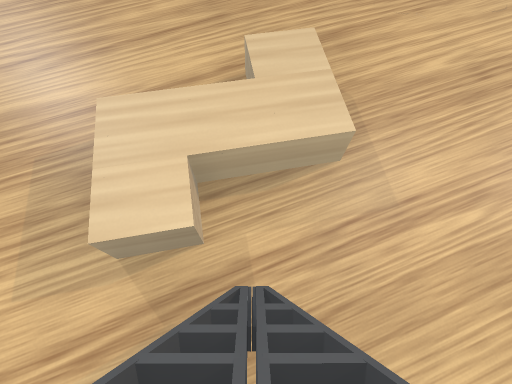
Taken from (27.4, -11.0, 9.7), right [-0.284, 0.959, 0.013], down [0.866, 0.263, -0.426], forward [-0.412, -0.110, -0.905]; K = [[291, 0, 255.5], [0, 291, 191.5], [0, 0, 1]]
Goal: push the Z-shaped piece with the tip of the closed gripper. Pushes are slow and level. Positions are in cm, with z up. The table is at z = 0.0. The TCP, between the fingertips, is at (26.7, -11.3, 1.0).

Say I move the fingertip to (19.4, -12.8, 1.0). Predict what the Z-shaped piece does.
It slides, and turns counterclockwise by about 25° (seen from above).

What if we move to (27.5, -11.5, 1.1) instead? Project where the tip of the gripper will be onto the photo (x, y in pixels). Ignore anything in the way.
(234, 326)

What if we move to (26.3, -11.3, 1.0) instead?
(255, 285)

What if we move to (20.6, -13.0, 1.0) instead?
(254, 117)

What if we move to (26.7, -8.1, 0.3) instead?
(356, 333)
